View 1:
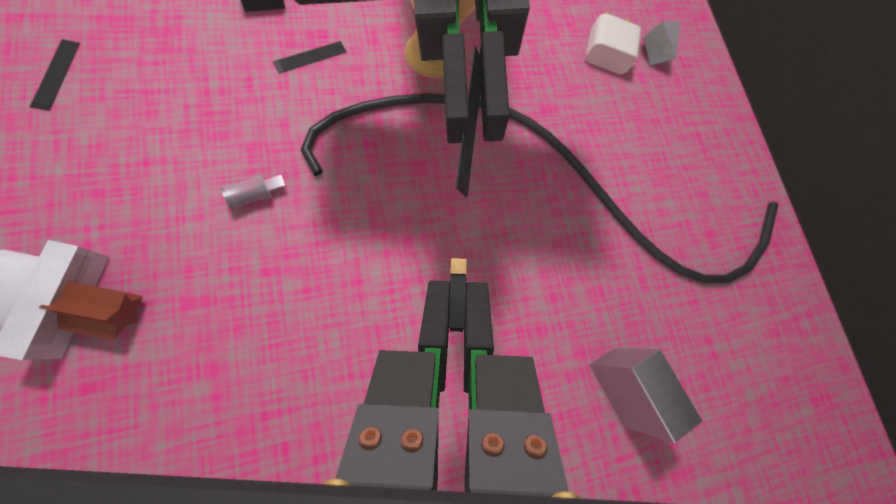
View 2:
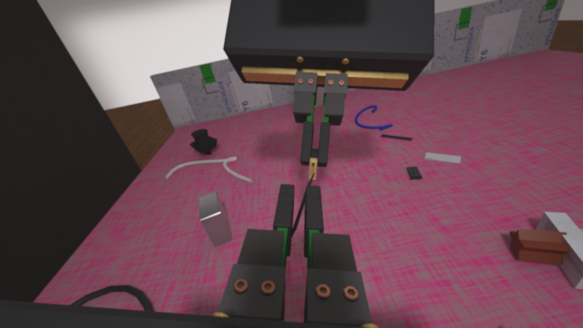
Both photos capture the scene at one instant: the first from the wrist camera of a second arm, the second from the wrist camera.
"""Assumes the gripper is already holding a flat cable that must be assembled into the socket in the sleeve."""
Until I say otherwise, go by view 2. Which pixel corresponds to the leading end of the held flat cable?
(310, 179)
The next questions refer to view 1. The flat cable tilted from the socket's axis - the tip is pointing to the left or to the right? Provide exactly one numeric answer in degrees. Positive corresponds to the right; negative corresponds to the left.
-5
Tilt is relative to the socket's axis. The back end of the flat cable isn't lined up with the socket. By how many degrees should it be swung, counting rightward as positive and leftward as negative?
-5°
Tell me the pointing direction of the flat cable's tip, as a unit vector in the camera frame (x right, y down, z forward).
[-0.13, 0.98, -0.13]
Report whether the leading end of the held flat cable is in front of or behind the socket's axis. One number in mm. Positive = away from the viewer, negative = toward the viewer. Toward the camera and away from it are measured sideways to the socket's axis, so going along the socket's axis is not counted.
-6.1
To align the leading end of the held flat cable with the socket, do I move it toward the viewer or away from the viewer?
Away
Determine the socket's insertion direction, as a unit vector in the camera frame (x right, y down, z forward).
[-0.04, 0.99, -0.15]
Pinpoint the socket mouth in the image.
(458, 261)
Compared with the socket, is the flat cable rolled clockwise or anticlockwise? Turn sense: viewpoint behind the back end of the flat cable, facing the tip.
Clockwise
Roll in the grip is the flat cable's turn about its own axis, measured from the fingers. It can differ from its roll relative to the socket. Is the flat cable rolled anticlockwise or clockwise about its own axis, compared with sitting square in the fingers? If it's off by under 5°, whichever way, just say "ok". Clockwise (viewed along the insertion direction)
Clockwise
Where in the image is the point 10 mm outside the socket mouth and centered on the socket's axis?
(459, 233)
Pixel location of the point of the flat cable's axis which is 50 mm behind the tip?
(478, 60)
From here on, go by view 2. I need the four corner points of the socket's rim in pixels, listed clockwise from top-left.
(311, 163), (314, 163), (313, 177), (310, 177)
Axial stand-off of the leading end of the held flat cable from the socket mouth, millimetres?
23.2 mm
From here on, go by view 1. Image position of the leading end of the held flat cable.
(461, 192)
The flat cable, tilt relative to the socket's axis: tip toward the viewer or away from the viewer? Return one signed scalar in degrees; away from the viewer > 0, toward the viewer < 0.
1
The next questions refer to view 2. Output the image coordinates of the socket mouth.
(312, 170)
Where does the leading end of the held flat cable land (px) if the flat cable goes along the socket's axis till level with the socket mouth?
(313, 163)
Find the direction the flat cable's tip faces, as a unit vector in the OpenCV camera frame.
[0.23, -0.42, 0.88]
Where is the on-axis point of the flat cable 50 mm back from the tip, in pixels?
(292, 233)
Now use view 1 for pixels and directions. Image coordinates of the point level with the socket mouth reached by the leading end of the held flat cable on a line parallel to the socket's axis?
(459, 259)
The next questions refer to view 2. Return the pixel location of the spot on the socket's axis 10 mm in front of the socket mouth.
(311, 177)
